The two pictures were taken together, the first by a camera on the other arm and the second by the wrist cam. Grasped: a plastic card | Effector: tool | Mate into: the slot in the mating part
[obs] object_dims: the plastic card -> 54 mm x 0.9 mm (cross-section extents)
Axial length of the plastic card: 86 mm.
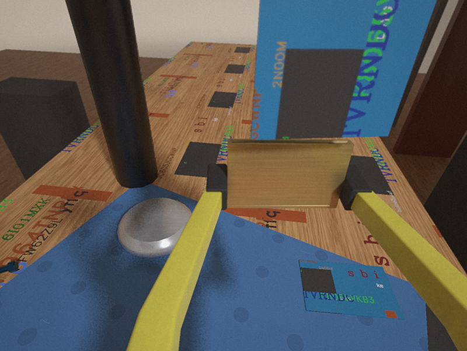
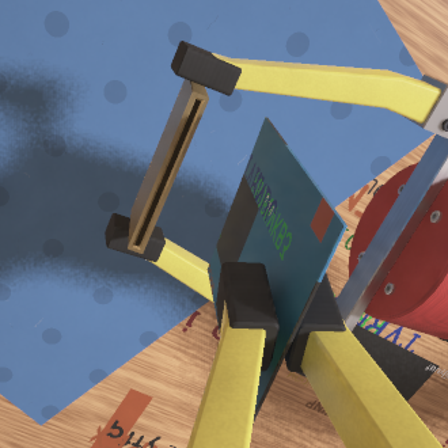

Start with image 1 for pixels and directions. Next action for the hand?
Twist the plastic card 5 deg clockwise, as seen from its tail end. Move the plastic card 12 mm left and 19 mm away from the camera. Then push it straight in.

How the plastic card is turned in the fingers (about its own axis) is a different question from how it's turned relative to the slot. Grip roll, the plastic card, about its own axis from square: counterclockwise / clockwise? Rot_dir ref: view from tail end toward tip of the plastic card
Clockwise
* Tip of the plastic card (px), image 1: [320, 137]
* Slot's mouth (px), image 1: [290, 141]
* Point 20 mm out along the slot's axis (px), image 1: [296, 99]
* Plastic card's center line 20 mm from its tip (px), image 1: [332, 84]
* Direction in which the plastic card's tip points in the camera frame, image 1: [-0.02, 0.84, 0.54]
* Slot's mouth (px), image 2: [166, 177]
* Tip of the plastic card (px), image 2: [235, 197]
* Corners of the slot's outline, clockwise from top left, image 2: [195, 100], [200, 103], [139, 246], [134, 244]
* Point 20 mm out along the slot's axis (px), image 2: [167, 197]
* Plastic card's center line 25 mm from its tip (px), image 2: [246, 227]
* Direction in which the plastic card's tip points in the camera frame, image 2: [-0.01, -0.45, 0.89]
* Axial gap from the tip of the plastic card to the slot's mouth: 12 mm
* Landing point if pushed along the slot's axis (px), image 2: [232, 186]
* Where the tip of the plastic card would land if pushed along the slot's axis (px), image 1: [315, 164]
